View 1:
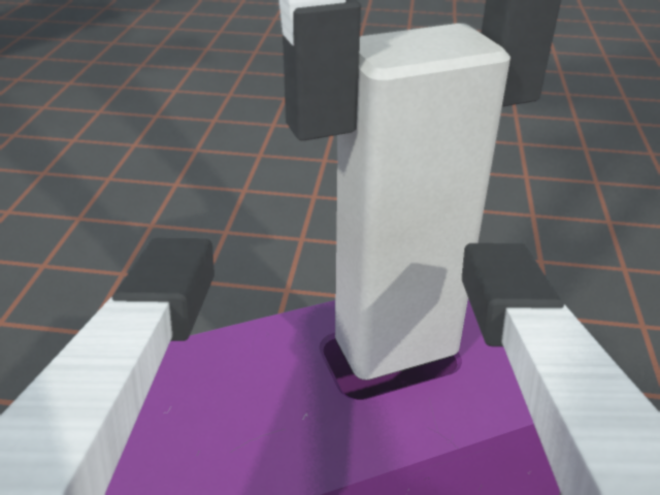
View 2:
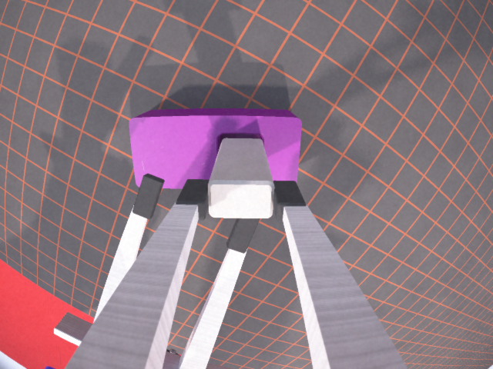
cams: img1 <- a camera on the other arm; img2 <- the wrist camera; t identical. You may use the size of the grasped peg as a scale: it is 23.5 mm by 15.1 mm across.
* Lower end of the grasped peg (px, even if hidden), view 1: [396, 345]
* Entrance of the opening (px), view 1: [389, 353]
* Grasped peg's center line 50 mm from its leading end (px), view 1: [415, 134]
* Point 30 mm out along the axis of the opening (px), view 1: [400, 242]
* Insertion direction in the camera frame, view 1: [-0.01, 0.79, 0.62]
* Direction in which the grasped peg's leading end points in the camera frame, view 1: [-0.01, 0.79, 0.61]
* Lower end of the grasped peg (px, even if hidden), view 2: [242, 150]
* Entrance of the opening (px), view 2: [240, 148]
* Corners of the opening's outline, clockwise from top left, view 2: [217, 133], [262, 134], [261, 163], [218, 162]
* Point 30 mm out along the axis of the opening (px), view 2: [239, 165]
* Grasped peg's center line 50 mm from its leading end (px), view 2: [241, 184]
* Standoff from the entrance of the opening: 2 mm
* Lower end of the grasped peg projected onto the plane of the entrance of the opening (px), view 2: [242, 149]
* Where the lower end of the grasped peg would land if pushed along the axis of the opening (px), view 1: [395, 352]
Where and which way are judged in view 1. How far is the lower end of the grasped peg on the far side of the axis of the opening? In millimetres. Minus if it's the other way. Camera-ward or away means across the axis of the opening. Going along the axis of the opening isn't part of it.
0
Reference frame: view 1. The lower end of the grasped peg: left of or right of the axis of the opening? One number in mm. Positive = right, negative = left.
1
